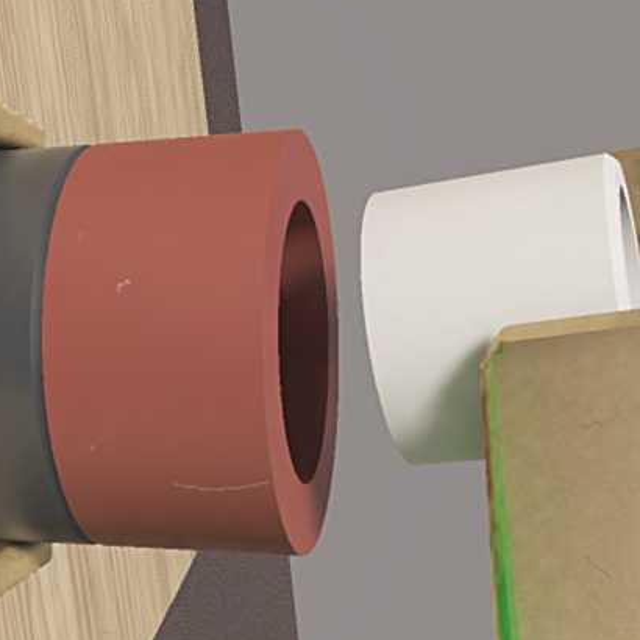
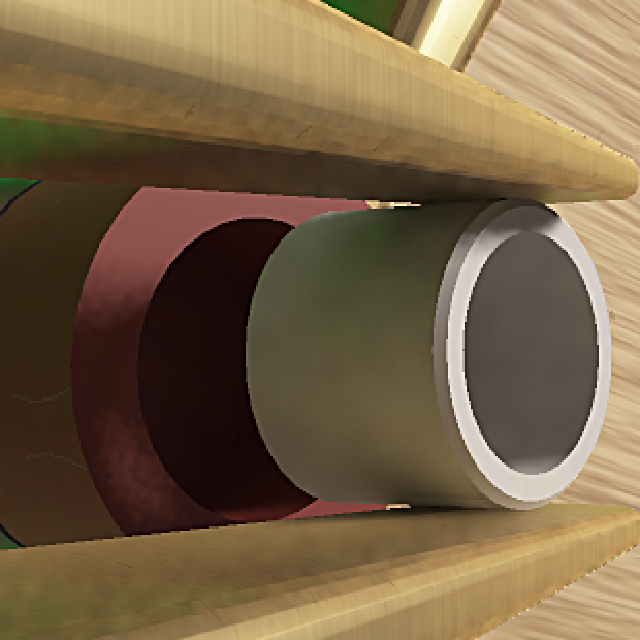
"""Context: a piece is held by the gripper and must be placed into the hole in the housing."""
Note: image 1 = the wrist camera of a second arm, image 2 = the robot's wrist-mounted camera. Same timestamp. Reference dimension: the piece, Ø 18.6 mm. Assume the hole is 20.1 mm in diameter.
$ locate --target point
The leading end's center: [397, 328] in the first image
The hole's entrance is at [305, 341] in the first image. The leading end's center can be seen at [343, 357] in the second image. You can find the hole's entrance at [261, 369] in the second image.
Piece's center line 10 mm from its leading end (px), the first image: [557, 308]
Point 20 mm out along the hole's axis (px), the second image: [482, 370]
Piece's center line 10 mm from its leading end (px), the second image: [471, 354]
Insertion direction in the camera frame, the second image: [-0.70, 0.00, 0.71]
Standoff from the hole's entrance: 6 mm
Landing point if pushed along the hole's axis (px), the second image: [279, 357]
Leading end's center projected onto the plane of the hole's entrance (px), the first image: [301, 329]
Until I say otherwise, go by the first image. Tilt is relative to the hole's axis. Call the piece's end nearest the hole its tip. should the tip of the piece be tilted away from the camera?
no
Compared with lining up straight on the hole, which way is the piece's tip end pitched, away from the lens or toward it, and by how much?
Away from the lens, 5°
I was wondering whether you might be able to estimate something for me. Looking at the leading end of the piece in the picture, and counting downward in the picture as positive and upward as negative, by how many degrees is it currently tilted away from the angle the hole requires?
+6°
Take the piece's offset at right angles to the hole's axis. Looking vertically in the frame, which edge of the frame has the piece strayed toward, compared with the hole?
The top edge
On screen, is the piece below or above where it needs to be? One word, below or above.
above
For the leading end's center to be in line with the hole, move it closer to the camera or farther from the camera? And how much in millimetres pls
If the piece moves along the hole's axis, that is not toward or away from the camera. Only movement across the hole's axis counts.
Farther, 2 mm
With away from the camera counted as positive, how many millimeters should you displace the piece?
2 mm
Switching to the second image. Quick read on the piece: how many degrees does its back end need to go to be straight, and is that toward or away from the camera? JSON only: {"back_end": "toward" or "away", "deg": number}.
{"back_end": "toward", "deg": 8}
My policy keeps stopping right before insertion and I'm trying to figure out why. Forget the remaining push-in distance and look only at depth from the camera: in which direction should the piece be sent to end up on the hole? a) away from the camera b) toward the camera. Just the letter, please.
b
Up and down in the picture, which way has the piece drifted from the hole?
Up
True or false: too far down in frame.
False
